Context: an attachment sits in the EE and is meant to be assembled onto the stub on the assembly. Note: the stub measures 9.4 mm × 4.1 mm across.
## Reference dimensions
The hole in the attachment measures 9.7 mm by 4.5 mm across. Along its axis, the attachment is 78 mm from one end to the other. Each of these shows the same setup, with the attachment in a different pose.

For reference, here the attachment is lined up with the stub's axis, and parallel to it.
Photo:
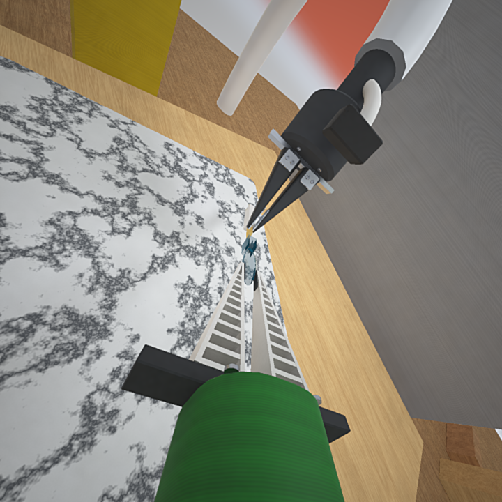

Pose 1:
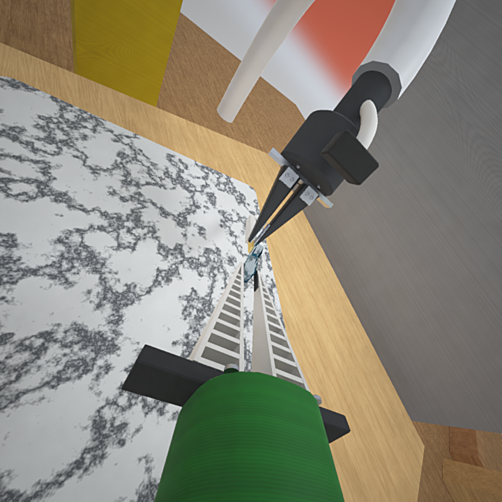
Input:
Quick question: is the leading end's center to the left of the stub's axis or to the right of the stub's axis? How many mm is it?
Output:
6.8 mm right

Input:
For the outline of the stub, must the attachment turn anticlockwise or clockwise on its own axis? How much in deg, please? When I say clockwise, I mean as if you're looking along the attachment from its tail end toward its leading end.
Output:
1° anticlockwise

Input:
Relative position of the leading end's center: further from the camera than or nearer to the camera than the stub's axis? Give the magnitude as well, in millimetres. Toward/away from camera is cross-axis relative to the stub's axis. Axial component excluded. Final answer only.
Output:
9.4 mm nearer

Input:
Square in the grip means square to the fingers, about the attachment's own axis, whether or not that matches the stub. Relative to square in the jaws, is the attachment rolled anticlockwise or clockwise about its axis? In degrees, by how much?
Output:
0°
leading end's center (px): [256, 249]
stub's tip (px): [250, 250]

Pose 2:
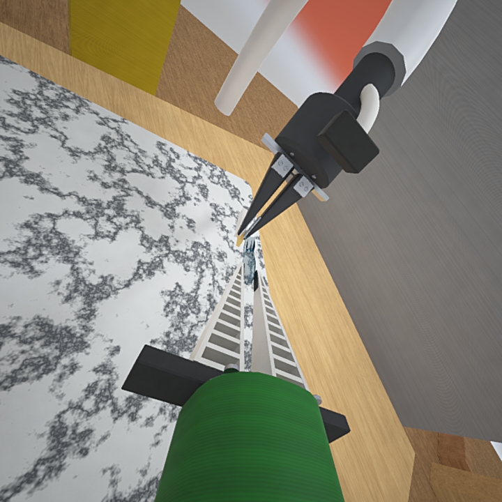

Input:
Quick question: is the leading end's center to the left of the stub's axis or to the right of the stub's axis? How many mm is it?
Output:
10.8 mm right

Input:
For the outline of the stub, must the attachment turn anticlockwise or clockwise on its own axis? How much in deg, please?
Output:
20° clockwise

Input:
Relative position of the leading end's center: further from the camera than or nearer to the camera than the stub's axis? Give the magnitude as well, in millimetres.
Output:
4.5 mm nearer

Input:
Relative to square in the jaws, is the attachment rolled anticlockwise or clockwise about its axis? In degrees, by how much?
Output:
19° anticlockwise
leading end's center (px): [248, 242]
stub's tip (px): [239, 243]

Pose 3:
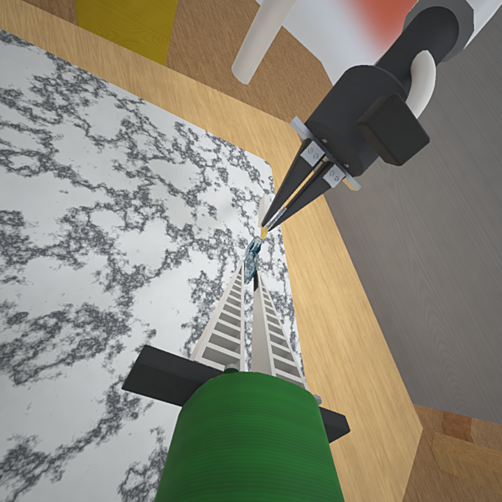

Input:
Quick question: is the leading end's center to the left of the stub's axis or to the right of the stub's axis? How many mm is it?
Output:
10.6 mm left

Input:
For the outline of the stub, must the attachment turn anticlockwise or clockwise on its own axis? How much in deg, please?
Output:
3° anticlockwise

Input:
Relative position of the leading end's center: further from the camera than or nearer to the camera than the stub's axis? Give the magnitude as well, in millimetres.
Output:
6.2 mm further

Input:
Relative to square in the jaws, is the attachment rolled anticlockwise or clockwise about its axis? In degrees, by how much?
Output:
3° clockwise
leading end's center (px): [254, 244]
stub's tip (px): [264, 236]

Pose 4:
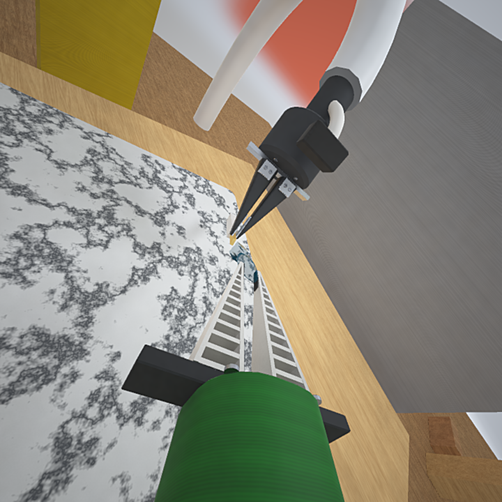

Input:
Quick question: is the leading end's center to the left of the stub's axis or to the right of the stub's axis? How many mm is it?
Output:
3.2 mm right

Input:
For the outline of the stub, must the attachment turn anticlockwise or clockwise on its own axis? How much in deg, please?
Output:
11° anticlockwise

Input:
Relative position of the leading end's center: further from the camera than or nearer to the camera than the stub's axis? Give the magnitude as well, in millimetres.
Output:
0.4 mm further

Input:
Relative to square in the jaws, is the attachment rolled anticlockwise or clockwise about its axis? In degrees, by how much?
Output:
10° clockwise
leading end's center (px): [236, 249]
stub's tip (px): [233, 242]

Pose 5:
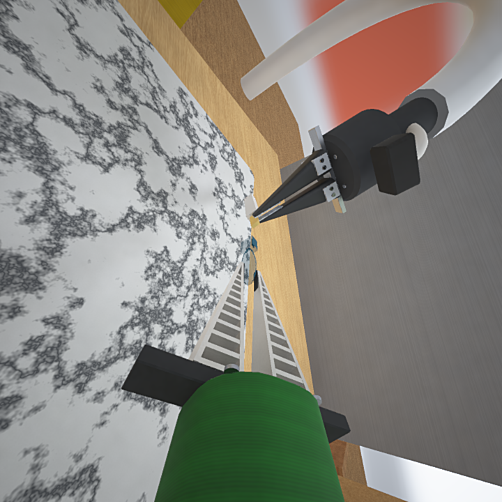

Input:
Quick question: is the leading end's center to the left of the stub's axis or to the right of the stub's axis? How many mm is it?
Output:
9.8 mm left

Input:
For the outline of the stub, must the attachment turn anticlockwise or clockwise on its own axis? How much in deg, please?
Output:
0°

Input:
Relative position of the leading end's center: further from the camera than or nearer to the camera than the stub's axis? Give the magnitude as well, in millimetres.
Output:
18.2 mm further

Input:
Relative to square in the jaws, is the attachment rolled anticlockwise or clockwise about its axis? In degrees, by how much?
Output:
22° clockwise
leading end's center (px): [249, 241]
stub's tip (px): [255, 224]

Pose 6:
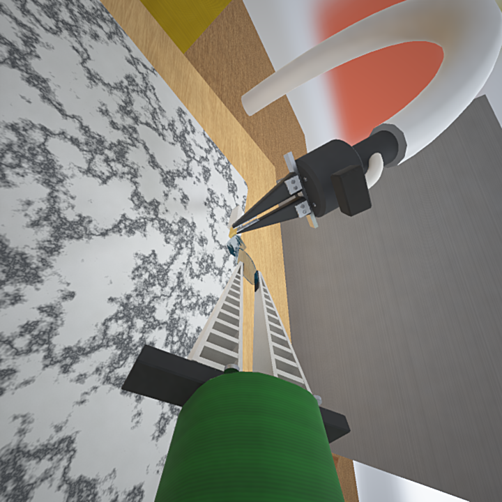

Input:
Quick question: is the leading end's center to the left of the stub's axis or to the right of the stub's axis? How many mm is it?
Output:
2.7 mm right

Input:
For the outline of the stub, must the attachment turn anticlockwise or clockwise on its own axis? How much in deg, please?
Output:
12° clockwise

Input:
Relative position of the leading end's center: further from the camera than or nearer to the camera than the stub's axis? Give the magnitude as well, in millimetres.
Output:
3.0 mm nearer

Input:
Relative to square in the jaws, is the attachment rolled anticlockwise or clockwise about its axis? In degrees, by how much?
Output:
11° clockwise
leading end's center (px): [233, 241]
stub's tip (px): [232, 235]

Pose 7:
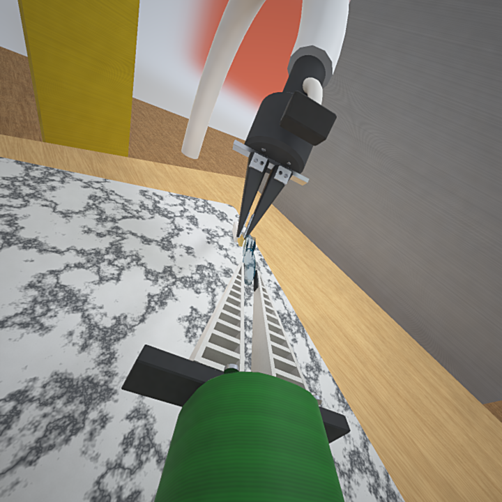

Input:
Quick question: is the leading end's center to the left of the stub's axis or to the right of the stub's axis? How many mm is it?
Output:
8.0 mm right

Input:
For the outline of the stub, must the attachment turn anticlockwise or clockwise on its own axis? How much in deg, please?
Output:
0°

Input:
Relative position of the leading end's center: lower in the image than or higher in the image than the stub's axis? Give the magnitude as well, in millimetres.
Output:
3.0 mm higher

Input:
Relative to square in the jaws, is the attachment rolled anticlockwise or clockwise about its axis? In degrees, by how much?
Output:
14° anticlockwise
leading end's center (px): [249, 242]
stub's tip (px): [241, 242]
